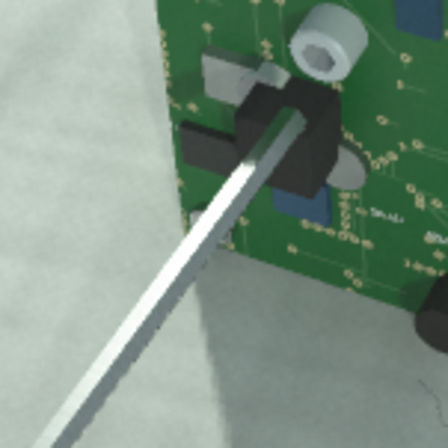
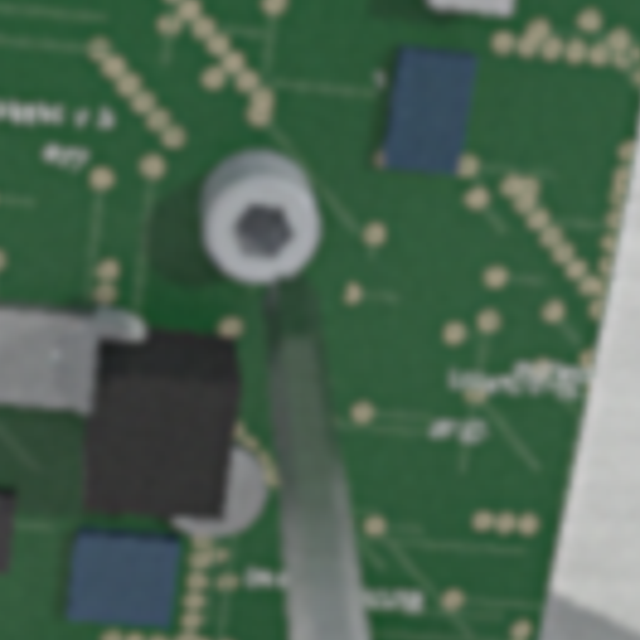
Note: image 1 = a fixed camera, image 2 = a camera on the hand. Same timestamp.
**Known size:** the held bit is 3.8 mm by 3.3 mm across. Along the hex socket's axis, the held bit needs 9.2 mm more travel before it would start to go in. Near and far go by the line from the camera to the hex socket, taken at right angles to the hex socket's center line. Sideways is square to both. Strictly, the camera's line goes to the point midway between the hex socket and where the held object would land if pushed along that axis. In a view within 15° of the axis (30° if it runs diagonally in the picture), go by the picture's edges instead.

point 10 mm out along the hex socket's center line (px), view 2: (273, 286)
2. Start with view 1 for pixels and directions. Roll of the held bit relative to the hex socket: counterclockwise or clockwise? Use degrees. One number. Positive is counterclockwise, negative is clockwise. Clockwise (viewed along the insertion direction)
+8.8
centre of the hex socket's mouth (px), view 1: (318, 58)
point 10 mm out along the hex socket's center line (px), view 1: (281, 113)
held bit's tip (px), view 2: (289, 294)
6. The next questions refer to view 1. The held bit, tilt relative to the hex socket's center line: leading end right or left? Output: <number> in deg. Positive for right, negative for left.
+2.0
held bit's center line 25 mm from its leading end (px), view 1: (186, 264)
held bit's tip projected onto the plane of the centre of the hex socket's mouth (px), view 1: (328, 66)
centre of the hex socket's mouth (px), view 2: (262, 231)
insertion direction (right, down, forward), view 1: [0.47, -0.57, 0.67]
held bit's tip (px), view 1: (294, 117)
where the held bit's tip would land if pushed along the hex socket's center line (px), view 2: (278, 243)
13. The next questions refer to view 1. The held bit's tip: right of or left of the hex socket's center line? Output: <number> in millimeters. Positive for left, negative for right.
-1.5
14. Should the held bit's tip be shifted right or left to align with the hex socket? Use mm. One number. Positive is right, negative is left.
-1.5
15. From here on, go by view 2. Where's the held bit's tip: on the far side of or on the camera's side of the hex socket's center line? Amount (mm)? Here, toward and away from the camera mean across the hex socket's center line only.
1.1 mm to the far side
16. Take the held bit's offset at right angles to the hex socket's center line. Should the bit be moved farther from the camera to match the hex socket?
No
